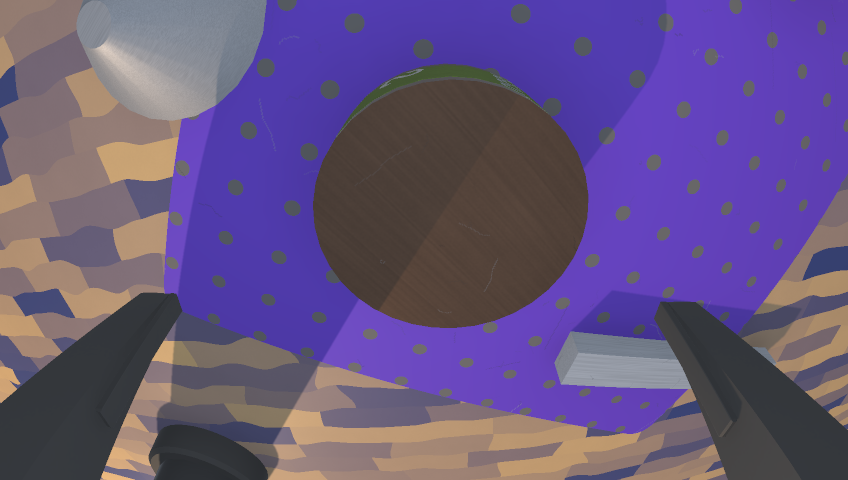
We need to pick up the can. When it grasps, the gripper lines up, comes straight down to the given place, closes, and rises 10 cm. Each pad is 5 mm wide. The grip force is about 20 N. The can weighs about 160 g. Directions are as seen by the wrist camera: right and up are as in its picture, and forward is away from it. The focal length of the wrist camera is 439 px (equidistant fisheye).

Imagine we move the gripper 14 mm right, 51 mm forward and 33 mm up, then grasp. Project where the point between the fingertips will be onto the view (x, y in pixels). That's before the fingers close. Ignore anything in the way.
(465, 182)

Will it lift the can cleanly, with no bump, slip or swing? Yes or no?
Yes

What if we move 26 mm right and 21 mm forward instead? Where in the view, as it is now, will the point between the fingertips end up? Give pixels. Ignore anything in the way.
(518, 297)

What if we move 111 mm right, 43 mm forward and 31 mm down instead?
(722, 365)

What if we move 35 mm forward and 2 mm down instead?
(419, 300)

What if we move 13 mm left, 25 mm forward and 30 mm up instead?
(370, 181)

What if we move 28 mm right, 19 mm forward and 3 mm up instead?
(530, 285)

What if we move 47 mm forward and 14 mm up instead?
(420, 243)

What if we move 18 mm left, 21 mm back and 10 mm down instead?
(305, 389)
